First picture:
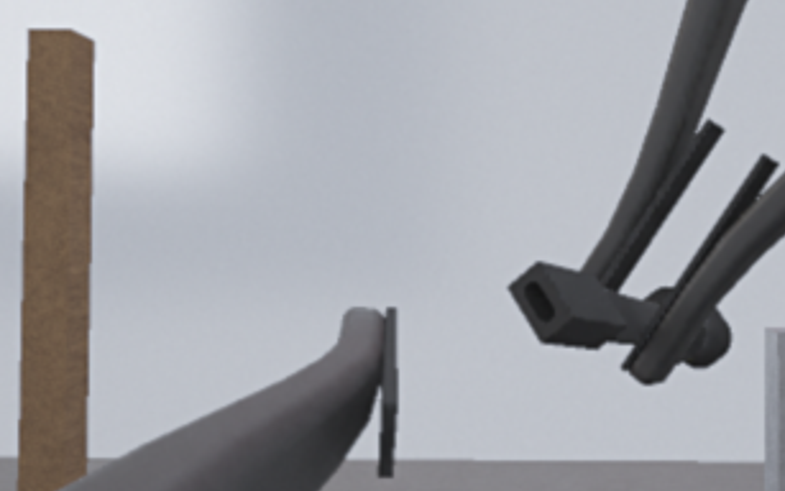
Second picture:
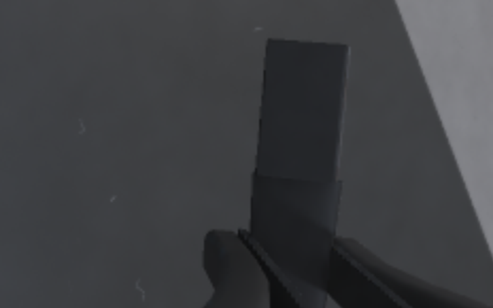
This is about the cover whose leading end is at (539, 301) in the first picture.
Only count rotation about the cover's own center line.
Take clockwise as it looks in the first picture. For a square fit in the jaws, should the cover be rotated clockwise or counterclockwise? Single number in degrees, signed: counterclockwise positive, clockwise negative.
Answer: 18
